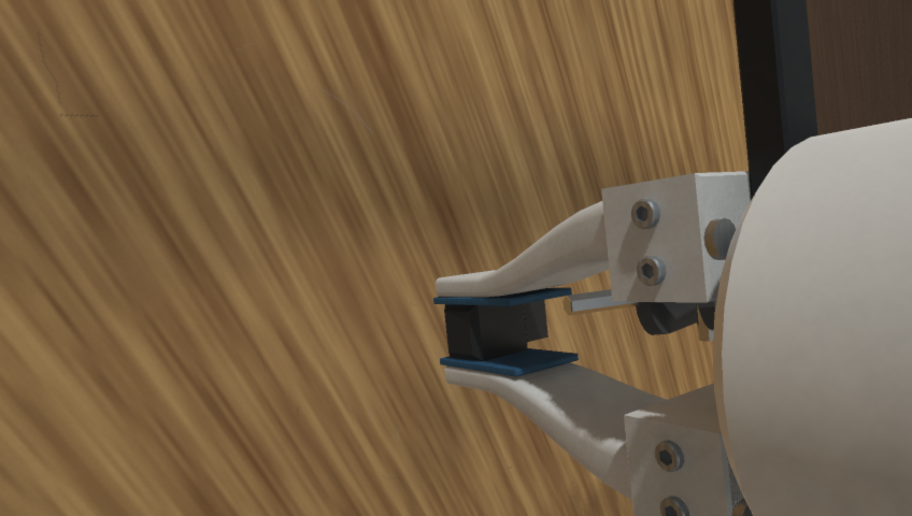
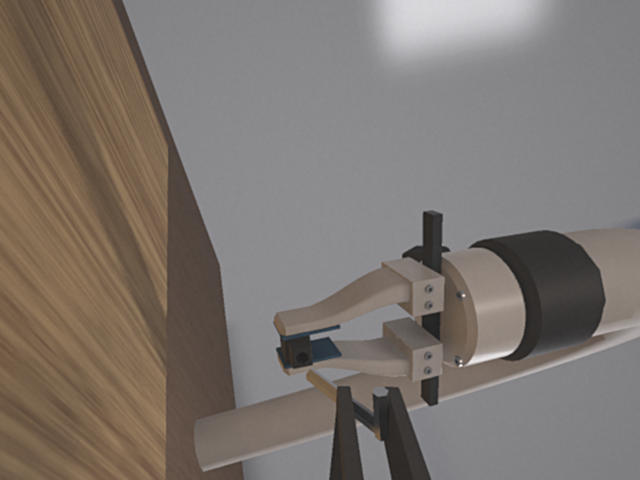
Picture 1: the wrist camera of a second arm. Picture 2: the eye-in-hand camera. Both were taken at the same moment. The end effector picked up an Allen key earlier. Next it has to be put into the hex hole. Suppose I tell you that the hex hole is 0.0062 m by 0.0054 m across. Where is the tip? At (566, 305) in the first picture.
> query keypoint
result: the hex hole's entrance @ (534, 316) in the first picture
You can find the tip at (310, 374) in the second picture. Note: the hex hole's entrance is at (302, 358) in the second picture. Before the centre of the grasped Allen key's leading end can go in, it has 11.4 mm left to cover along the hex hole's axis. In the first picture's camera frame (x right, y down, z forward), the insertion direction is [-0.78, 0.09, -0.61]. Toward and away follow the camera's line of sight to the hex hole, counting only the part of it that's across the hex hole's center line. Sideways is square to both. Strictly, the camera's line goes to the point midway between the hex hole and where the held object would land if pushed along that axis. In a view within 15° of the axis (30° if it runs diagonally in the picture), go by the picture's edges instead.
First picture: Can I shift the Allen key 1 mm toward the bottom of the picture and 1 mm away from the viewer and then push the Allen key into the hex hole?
No. Tilt the Allen key's tail end 3° toward the top of the picture and 20° away from the viewer, pivoting on its tip. Turn it 2° clockwise, as seen from its tail end. Then make that move, and guide it straight in.
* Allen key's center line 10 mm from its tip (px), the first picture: (601, 300)
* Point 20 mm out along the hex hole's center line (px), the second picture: (314, 383)
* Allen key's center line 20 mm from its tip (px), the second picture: (340, 397)
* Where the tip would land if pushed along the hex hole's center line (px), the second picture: (303, 360)
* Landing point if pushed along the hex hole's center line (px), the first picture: (535, 312)
